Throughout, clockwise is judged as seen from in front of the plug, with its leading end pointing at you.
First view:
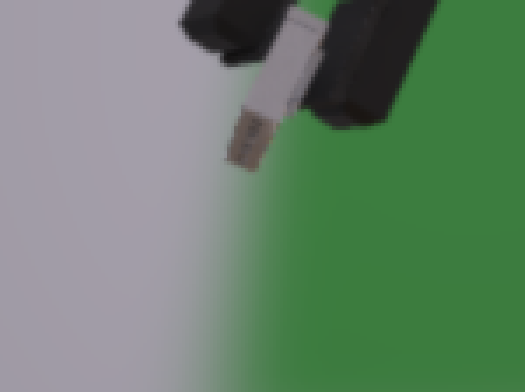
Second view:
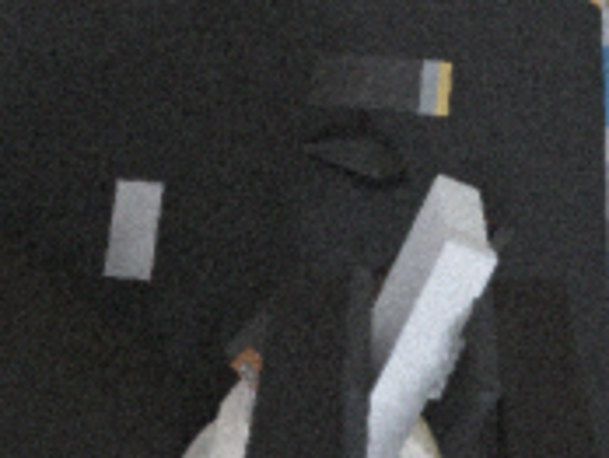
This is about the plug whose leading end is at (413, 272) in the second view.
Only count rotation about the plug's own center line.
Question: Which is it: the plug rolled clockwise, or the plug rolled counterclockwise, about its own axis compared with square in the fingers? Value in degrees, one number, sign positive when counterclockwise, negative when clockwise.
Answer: 24
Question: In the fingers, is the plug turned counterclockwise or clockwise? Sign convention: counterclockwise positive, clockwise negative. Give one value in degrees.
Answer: 24
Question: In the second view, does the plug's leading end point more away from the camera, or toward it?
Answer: Away
